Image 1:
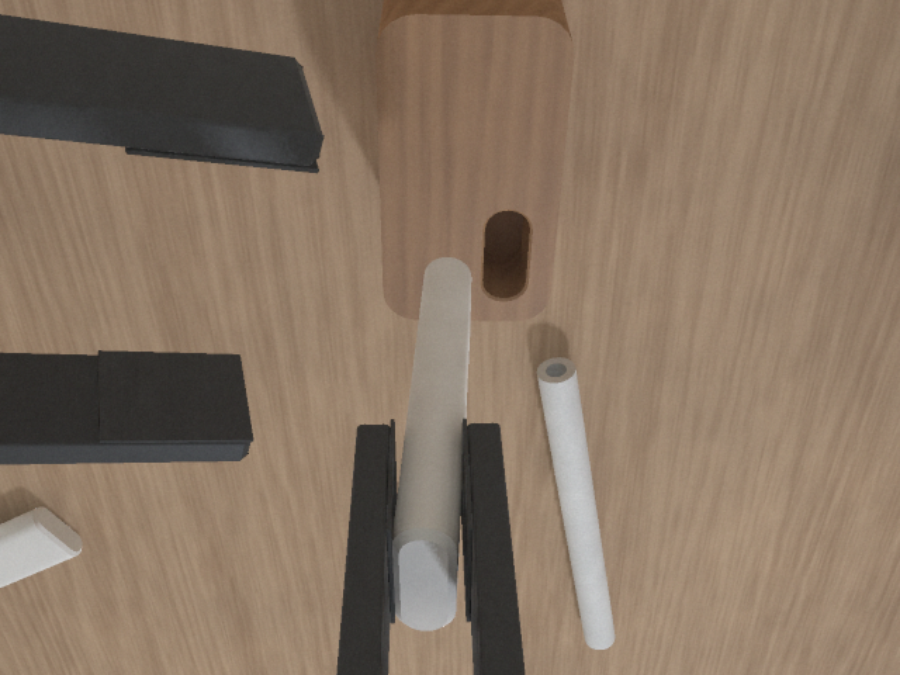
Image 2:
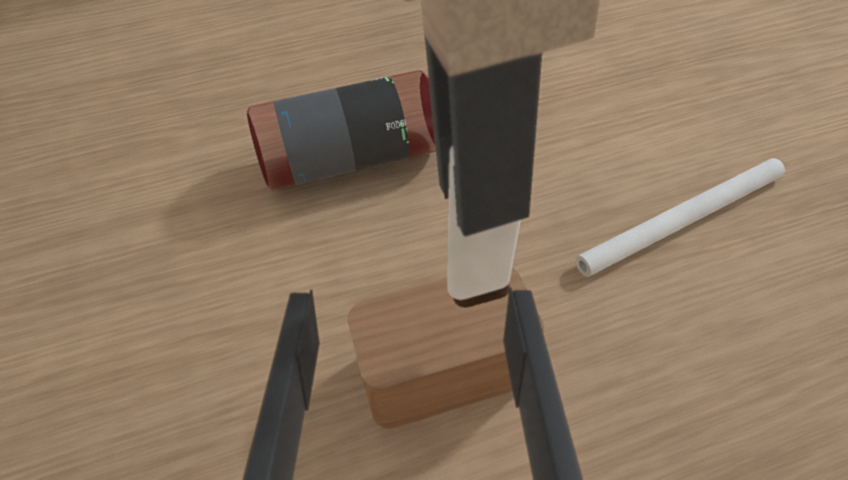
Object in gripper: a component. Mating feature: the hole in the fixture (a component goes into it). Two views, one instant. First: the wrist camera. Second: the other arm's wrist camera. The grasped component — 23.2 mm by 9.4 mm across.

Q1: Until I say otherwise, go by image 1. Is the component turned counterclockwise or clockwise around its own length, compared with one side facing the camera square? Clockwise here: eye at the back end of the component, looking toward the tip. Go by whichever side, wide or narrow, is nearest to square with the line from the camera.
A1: Counterclockwise
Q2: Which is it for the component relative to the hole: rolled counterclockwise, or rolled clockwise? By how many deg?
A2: Counterclockwise, 1 degree
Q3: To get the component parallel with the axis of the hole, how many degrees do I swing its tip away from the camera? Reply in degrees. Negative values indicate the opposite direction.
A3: 0
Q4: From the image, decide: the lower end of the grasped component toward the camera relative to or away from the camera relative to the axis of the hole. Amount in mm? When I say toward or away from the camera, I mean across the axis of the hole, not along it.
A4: Toward, 8 mm
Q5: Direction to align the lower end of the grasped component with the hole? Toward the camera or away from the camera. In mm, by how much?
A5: Away, 8 mm
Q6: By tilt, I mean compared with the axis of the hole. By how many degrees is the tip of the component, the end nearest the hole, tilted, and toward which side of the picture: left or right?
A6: 3° to the right
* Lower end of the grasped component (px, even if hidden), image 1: (447, 302)
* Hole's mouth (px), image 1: (506, 257)
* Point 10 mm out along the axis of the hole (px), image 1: (508, 282)
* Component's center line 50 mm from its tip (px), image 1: (432, 482)
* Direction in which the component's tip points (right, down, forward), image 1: [0.05, -0.61, 0.79]
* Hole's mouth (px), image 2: (481, 292)
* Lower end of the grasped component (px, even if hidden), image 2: (478, 284)
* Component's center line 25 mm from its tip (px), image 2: (482, 244)
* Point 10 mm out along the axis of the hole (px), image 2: (482, 278)
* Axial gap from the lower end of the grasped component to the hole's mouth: 28 mm
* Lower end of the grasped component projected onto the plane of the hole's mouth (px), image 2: (475, 323)
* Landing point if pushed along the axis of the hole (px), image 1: (448, 229)
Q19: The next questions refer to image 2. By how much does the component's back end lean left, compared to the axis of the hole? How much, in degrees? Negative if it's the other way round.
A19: -1
